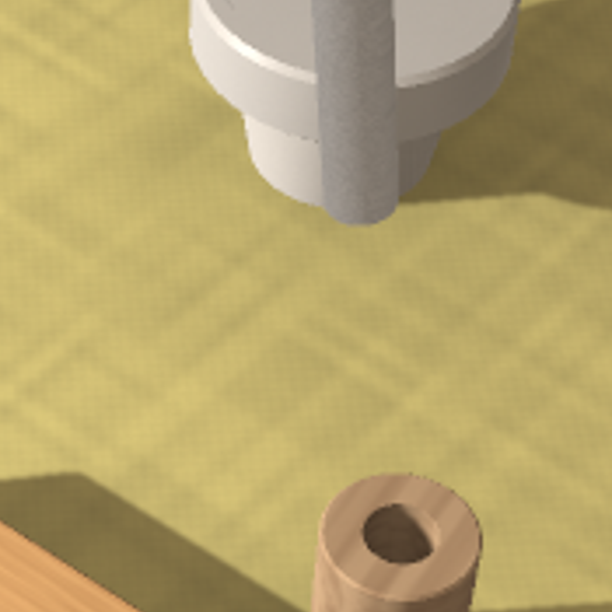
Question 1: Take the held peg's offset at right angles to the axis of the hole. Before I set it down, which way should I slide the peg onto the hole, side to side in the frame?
Right
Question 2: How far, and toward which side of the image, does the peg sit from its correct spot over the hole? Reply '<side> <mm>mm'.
left 9.4mm
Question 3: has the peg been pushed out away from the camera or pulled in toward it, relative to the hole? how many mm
pushed out away from the camera, 23.3 mm
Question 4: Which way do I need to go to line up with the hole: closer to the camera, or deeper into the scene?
Closer to the camera.
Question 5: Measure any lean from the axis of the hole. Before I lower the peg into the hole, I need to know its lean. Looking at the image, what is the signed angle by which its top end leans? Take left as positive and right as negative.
6°
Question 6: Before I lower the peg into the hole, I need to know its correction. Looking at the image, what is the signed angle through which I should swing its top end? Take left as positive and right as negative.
-6°
